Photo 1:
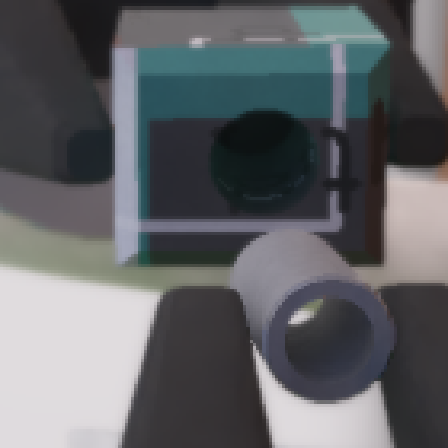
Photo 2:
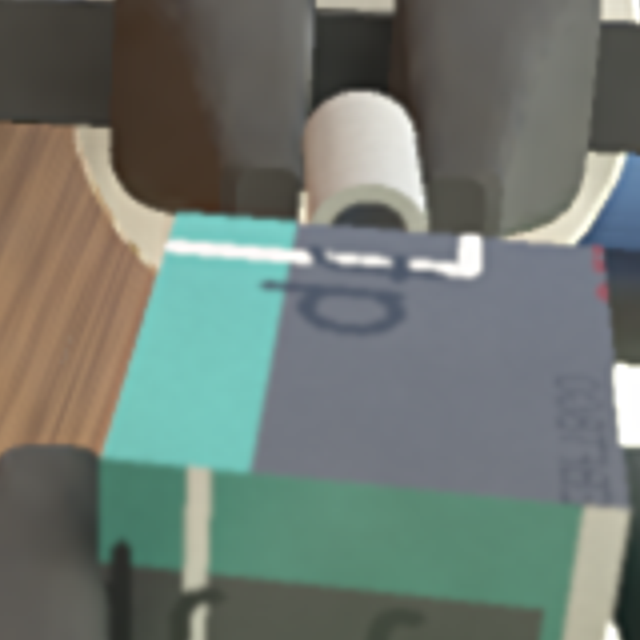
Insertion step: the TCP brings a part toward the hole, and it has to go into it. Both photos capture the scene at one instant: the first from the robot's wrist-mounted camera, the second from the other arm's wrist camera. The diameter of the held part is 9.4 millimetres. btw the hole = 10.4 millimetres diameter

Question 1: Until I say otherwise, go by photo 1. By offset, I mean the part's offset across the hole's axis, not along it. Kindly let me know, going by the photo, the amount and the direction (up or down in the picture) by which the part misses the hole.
Down, 4.2 mm
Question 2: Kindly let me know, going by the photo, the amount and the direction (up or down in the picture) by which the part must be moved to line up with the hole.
Up, 4.2 mm
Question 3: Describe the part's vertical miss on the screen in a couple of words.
Too far down
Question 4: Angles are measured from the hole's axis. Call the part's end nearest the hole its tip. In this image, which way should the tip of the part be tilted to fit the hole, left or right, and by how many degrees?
Right, 6 degrees
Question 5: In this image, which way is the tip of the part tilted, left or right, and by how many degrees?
Left, 6 degrees
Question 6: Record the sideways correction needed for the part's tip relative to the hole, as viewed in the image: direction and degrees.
Right, 6°
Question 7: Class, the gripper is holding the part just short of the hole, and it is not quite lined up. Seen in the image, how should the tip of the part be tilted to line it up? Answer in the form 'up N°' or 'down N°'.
up 4°
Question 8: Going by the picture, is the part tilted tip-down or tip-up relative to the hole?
tip-down
